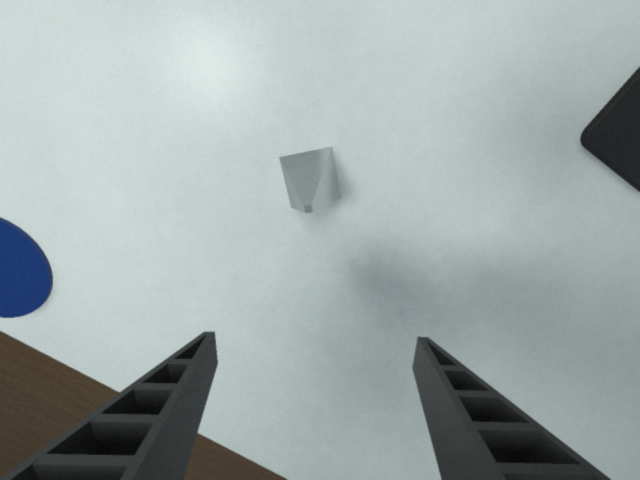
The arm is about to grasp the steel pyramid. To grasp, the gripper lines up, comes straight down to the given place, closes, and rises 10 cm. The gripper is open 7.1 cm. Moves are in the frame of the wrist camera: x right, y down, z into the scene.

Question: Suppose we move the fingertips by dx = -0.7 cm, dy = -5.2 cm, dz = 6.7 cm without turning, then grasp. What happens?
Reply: The fingers miss it, and close on air.

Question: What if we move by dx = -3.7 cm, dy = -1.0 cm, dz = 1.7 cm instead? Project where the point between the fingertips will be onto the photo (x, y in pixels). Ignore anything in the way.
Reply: [225, 312]

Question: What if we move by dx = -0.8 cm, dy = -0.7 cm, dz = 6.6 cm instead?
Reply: [301, 299]

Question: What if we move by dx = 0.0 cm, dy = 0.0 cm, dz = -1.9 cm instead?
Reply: [315, 369]

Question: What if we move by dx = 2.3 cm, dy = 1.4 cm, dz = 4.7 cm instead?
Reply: [363, 348]

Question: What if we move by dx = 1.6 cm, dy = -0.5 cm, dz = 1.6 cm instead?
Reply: [355, 325]

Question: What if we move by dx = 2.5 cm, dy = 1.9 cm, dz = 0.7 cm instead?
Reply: [382, 395]

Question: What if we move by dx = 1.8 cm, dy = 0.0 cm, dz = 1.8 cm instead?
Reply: [361, 336]
